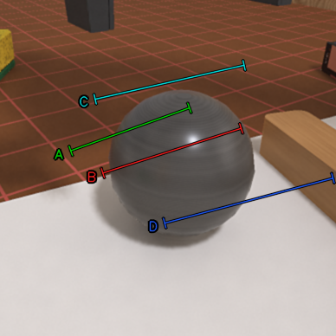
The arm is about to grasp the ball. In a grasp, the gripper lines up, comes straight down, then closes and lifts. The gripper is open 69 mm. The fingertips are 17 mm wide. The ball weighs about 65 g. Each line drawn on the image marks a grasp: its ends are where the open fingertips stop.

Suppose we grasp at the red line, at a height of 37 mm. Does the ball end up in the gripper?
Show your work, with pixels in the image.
Open fingertips: (102, 173) and (241, 128)
Way in: clear.
The fingers overlap it by 22 mm from their tips.
Width at the pads: 57 mm
Once gripped, the pads press on it about 10° from head-on.
Weight: about 65 g
Center of mass: (180, 162), 1 mm horizontally from the middle of where it's gripped
The pads can hold that.
Answer: Yes
